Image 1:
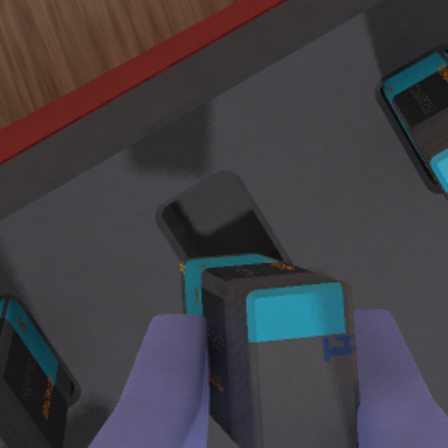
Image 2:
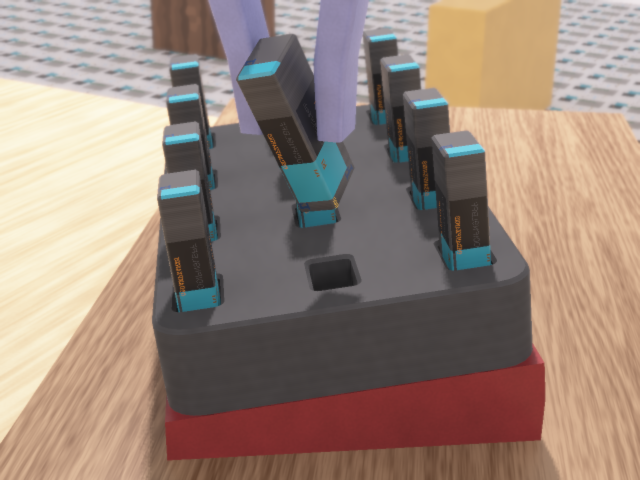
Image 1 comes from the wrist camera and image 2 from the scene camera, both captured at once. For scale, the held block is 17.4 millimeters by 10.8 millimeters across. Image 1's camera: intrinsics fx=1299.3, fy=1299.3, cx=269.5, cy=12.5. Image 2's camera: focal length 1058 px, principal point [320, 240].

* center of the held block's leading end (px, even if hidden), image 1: [224, 322]
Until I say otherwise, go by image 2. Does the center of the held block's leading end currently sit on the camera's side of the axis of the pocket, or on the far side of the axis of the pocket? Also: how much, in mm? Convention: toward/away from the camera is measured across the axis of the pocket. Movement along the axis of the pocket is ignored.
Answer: 0.3 mm to the far side
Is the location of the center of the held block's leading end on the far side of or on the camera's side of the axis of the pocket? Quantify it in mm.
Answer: 0.3 mm to the far side
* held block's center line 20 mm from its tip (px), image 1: [256, 343]
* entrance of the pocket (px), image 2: [332, 271]
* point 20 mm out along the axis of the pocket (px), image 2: [324, 204]
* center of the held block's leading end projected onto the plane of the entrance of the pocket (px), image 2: [338, 270]
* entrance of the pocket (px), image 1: [225, 243]
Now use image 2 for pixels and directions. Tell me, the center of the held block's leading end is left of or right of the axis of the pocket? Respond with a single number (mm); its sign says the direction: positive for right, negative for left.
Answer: +1.7
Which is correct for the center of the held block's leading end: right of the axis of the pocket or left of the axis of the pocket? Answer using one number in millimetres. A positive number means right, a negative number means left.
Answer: +1.7
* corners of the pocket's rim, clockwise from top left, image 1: [158, 213], [229, 172], [291, 273], [221, 313]
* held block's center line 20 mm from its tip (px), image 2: [301, 131]
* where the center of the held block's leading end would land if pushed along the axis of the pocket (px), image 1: [215, 250]
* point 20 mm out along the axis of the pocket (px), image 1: [233, 302]
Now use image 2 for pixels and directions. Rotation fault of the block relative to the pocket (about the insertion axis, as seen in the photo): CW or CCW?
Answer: CW
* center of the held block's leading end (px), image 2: [328, 190]
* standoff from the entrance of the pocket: 23.7 mm
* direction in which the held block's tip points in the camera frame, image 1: [-0.22, 0.11, 0.97]
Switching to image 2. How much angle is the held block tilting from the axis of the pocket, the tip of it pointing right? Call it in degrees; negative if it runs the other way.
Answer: +15
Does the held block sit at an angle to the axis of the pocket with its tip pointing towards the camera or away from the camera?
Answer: away
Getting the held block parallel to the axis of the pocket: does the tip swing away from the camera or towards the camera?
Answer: towards
